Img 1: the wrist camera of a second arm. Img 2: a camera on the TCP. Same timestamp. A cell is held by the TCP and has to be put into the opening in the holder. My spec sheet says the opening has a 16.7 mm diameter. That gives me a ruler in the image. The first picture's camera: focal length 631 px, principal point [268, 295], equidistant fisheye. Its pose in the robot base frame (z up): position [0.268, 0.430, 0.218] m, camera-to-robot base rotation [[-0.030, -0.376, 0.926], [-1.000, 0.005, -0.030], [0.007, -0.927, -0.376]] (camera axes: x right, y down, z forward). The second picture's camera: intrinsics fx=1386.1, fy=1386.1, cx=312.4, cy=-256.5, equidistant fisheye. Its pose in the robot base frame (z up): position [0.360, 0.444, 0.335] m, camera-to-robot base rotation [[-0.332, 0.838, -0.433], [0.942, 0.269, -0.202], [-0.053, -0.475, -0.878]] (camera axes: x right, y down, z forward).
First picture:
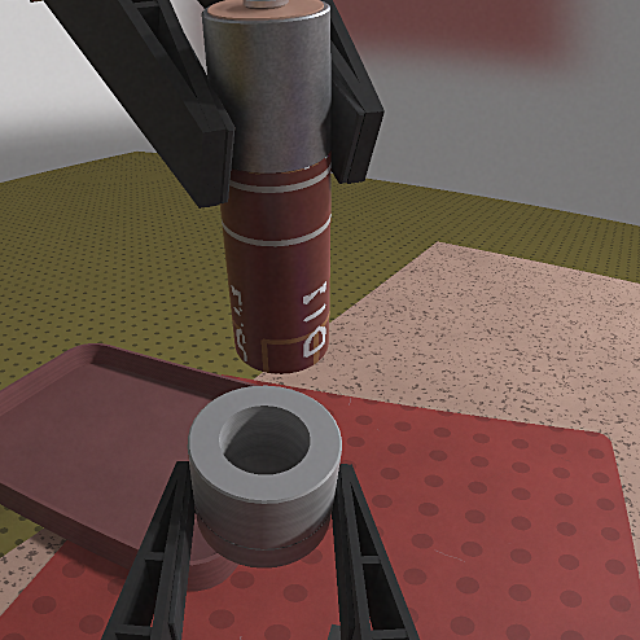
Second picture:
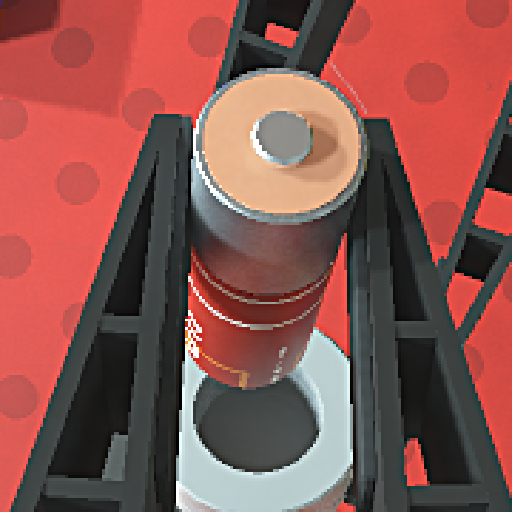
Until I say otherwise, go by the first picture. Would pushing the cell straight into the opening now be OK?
No. Swing the cell's rear end 4 deg to the right, pivoting on its tip. Move the cell 2 mm to the left and 2 mm further from the camera. Then guide it straight in.
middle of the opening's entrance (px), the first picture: [264, 438]
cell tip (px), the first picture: [281, 342]
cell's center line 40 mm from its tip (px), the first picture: [269, 87]
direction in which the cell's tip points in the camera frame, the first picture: [0.05, 0.79, 0.62]
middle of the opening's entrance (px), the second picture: [257, 411]
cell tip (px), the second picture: [246, 329]
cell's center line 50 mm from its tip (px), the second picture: [281, 142]
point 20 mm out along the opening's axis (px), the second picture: [257, 369]
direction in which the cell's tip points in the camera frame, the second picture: [-0.10, 0.67, 0.74]
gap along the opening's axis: 26 mm
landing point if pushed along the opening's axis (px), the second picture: [248, 389]
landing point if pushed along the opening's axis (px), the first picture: [277, 449]
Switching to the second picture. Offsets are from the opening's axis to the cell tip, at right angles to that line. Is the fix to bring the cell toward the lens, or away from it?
Toward the lens, 3 mm.
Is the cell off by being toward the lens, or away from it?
Away from the lens, 3 mm.
